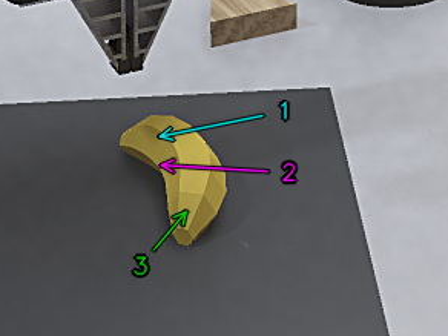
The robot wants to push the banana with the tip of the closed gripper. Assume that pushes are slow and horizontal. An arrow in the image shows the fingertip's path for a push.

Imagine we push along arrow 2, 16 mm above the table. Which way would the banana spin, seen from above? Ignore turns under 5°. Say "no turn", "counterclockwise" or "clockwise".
clockwise
